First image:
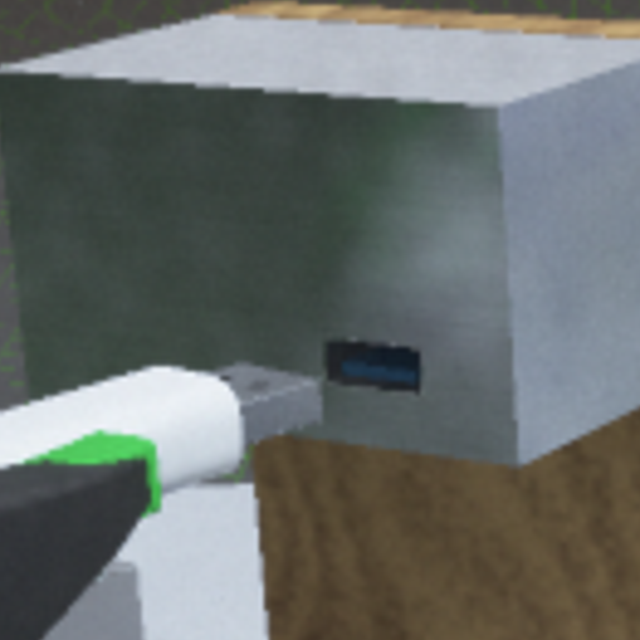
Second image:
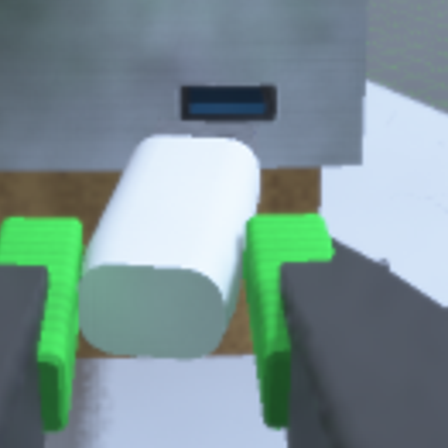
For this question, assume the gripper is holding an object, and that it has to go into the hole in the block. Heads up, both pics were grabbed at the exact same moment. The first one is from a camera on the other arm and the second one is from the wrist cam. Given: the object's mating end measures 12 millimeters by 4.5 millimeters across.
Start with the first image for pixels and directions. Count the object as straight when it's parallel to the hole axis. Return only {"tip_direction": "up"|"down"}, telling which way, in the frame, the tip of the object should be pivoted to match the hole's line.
{"tip_direction": "up"}
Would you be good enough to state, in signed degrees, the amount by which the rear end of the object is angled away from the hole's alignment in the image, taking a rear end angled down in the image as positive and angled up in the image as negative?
-4°
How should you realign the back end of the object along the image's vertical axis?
Tilt it down
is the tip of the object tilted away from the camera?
no
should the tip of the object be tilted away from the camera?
yes
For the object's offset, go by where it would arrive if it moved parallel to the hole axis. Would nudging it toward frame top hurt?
Yes
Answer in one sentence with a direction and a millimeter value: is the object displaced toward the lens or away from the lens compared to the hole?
It is displaced 3 mm away from the lens.
